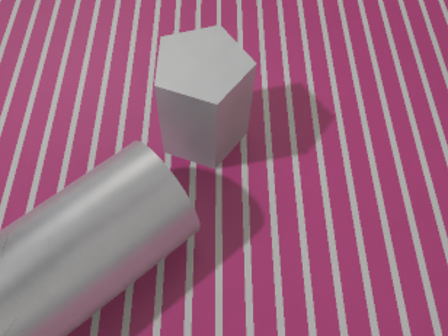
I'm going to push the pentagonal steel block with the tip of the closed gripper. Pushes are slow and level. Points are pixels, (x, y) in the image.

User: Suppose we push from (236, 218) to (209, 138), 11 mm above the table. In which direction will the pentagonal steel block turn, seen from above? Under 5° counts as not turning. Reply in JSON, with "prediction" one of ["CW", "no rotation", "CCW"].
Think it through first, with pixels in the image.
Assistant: In the image, it goes mostly up.
The center of mass is at (202, 99). Projected to the push's height, it's at (202, 115).
The push's line passes through the center of mass.
Pushing up, through the center of mass, slides it with almost no turn.
Answer: {"prediction": "no rotation"}
